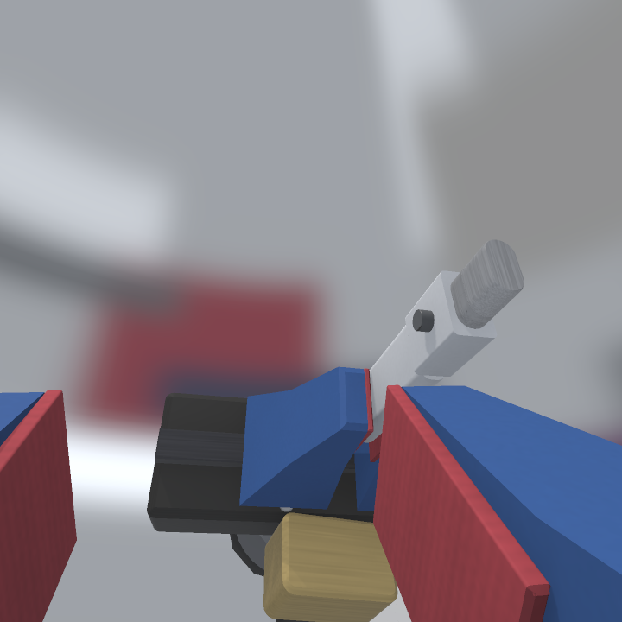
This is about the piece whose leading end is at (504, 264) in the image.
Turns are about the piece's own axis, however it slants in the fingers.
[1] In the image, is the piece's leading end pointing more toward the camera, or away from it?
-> toward
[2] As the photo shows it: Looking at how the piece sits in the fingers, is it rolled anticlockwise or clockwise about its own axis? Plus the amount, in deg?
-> anticlockwise, 3°
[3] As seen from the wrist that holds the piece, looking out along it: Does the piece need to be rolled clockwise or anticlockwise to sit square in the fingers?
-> anticlockwise
